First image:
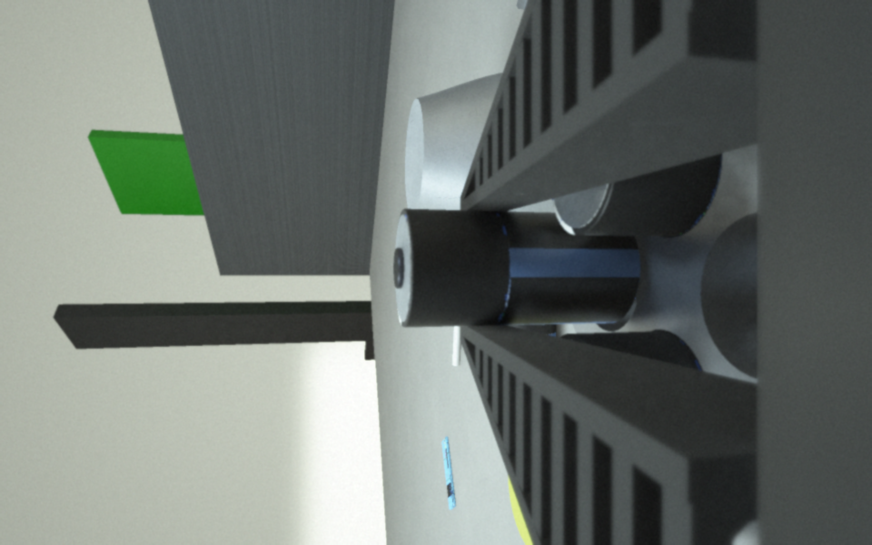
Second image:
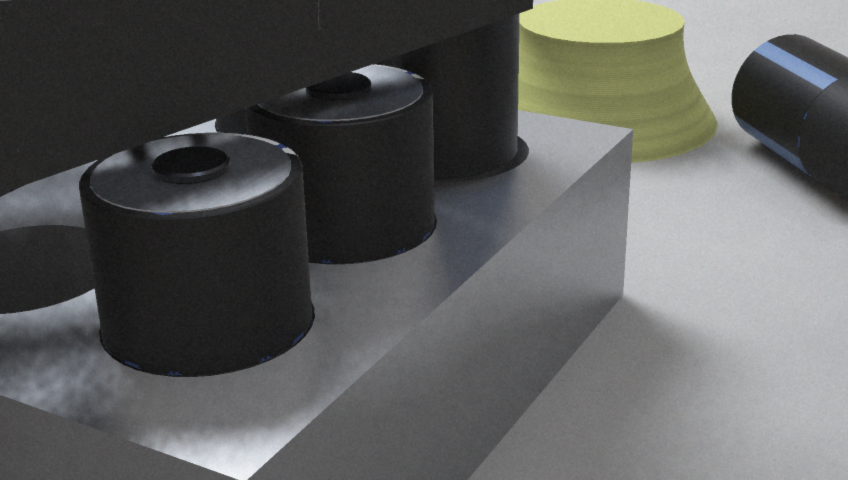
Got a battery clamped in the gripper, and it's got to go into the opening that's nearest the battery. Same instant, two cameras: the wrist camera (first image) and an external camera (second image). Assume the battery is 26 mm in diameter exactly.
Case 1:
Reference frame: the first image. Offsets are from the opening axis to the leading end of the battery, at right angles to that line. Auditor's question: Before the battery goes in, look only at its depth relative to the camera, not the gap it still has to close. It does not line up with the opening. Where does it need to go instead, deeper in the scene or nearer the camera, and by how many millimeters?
Deeper in the scene, 2.6 mm

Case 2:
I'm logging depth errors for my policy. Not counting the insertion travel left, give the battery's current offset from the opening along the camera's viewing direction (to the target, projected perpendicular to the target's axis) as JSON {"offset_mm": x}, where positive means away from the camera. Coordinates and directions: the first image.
{"offset_mm": -2.6}

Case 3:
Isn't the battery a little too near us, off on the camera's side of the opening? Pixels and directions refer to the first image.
Yes

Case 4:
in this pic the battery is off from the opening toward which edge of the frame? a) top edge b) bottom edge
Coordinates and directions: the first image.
a

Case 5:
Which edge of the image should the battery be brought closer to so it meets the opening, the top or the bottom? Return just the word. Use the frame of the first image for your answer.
bottom

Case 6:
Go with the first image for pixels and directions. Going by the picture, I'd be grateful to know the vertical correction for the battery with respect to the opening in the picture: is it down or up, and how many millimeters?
Down, 2.0 mm
